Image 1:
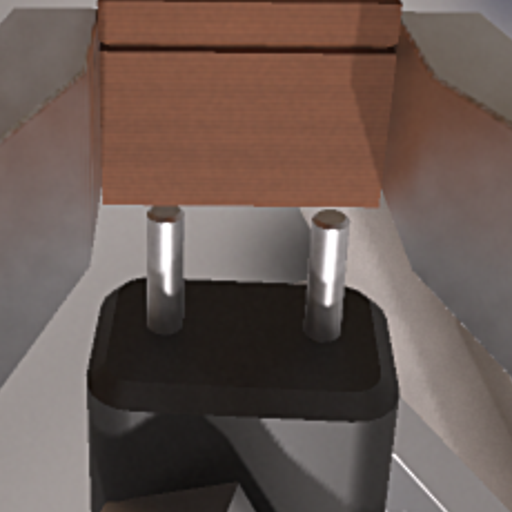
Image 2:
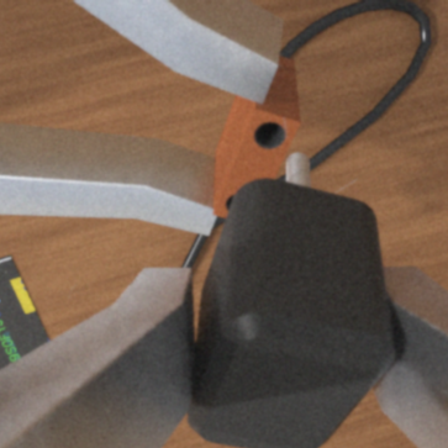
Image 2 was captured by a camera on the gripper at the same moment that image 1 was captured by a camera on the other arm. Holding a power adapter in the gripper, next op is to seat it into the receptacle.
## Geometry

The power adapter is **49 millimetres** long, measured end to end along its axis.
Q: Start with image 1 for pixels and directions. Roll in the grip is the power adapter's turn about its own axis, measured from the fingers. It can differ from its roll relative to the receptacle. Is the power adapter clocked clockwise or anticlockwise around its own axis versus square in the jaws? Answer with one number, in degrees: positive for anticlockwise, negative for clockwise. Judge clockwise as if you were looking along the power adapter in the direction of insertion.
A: -16
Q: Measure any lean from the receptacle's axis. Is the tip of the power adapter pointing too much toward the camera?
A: No
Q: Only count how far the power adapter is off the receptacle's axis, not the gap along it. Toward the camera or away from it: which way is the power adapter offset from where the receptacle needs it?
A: Away
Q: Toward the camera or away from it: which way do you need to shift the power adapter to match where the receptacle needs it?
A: Toward
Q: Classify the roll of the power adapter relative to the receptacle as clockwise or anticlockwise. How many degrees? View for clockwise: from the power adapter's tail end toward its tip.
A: Anticlockwise, 3°
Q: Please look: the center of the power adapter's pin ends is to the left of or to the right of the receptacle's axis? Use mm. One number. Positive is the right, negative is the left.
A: +1.2
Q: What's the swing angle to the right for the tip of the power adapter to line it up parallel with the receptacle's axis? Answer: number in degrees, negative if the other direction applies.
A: 0
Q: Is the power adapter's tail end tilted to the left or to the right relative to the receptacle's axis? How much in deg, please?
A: 0°
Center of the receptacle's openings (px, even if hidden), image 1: x=238, y=181
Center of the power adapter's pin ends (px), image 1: x=248, y=213
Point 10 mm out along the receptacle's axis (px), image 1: x=235, y=257
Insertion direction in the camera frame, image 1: [0.01, -0.88, -0.48]
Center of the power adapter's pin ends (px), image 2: x=282, y=197
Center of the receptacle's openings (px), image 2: x=253, y=172
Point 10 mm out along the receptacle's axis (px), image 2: x=254, y=203
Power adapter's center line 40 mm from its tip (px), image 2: x=281, y=356
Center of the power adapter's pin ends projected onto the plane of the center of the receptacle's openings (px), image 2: x=280, y=173
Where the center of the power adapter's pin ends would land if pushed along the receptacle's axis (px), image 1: x=250, y=155
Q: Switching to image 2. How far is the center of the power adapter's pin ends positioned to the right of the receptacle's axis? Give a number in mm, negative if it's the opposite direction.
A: +5.7
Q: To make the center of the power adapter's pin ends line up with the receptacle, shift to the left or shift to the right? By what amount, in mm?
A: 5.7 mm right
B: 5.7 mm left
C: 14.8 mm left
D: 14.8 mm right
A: B
